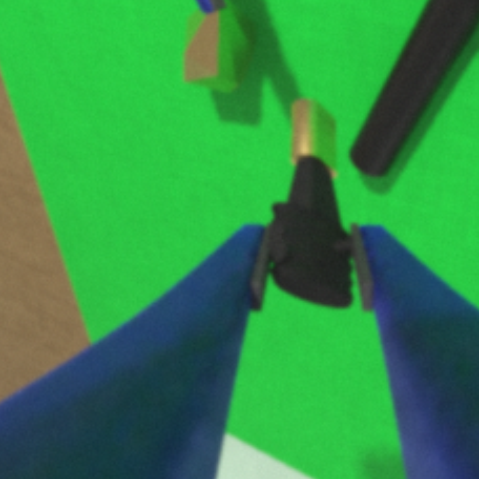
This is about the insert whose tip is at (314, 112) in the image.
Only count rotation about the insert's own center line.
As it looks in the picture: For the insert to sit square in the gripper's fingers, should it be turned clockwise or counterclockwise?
clockwise
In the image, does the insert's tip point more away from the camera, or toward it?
away
